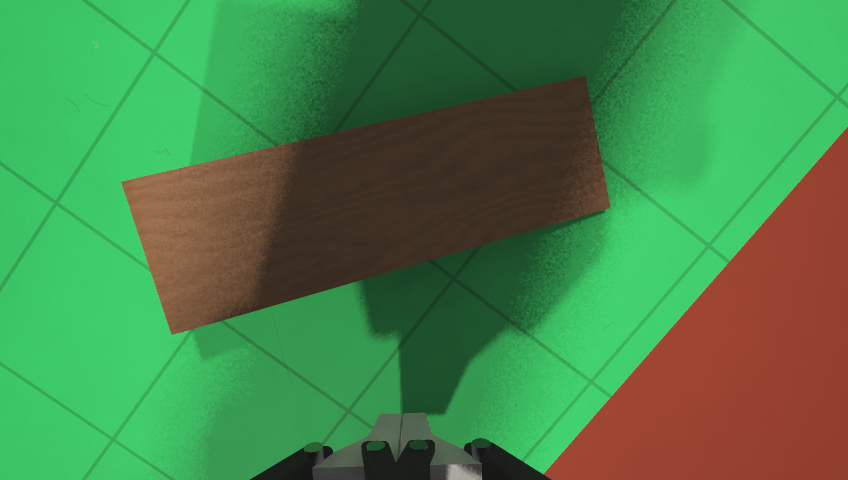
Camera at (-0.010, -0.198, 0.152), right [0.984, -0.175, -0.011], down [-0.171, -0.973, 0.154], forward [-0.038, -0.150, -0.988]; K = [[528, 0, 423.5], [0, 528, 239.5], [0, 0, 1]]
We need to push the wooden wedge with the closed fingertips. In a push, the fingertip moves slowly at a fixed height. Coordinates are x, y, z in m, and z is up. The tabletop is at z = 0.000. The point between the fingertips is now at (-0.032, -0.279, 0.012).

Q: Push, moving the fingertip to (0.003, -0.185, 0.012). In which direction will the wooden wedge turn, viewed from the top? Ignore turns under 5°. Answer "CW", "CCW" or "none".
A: CCW

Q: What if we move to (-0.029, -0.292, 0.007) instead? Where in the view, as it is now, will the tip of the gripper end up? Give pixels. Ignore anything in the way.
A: (421, 479)

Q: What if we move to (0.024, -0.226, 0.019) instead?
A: (580, 242)
